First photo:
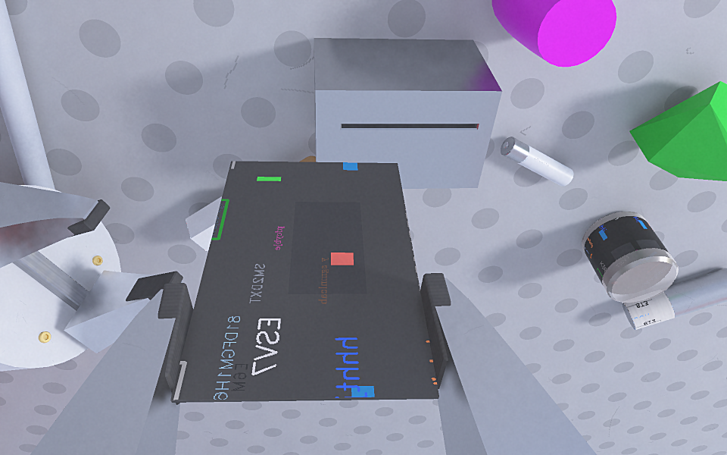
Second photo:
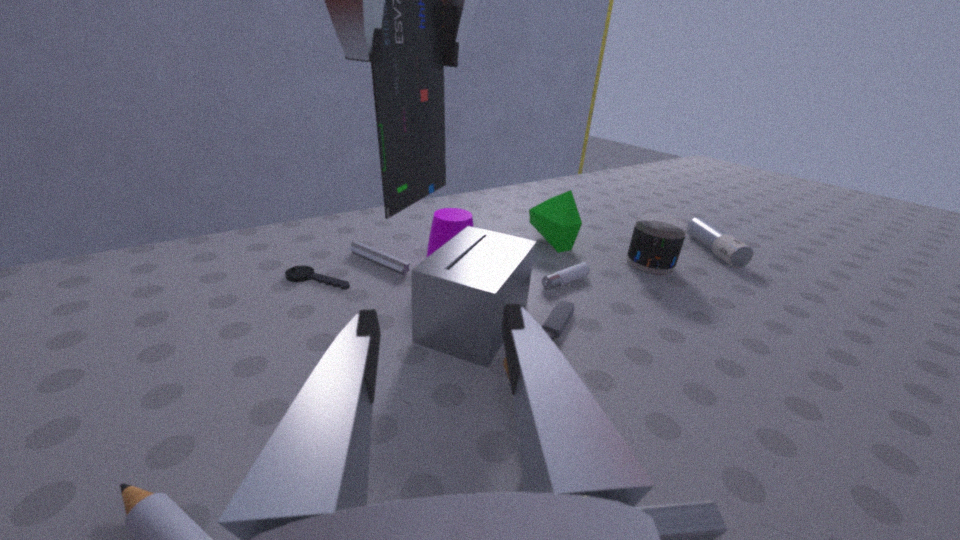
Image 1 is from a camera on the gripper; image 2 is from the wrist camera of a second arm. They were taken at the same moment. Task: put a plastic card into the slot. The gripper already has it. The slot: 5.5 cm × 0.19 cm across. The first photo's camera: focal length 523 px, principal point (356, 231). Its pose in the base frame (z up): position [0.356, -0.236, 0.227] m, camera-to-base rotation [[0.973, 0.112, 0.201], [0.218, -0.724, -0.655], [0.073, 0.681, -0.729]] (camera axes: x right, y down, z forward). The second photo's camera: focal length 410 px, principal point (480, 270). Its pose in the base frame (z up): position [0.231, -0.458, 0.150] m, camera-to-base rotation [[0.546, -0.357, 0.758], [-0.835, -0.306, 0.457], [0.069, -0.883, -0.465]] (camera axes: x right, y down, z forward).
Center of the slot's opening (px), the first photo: (410, 126)
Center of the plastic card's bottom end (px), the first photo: (315, 162)
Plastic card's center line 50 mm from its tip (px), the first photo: (311, 272)
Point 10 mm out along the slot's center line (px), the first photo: (413, 140)
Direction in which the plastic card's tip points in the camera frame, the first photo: [-0.04, -0.66, 0.75]
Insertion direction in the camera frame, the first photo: [-0.07, -0.68, 0.73]
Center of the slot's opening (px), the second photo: (468, 250)
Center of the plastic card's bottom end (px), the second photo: (419, 200)
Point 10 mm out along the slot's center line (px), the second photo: (469, 234)
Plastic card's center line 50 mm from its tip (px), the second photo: (413, 85)
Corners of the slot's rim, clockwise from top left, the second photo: (445, 268), (484, 234), (487, 235), (448, 269)
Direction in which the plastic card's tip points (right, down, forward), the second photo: [-0.02, 0.88, 0.48]
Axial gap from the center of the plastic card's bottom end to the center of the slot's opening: 39.1 mm
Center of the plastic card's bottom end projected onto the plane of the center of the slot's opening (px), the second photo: (419, 272)
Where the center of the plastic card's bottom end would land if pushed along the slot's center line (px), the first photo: (313, 102)
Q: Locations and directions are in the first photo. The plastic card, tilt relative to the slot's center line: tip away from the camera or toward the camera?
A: Away
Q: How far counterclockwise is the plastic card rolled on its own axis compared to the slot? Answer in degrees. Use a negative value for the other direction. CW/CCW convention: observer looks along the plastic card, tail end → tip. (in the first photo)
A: 0.0
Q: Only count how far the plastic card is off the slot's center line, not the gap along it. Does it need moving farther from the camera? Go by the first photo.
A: Yes.
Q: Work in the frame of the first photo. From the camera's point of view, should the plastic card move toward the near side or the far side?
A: Toward the far side.
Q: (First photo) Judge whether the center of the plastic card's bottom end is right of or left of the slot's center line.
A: Left
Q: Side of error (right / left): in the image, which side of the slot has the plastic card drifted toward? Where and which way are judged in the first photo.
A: Left
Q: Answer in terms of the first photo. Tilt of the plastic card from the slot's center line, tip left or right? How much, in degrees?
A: Right, 1.5 degrees
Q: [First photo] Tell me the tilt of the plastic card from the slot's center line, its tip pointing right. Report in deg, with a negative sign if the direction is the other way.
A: 1.5
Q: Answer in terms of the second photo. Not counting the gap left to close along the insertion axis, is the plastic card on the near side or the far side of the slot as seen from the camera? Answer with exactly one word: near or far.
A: near
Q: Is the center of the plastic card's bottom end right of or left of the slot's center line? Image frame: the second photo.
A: Left
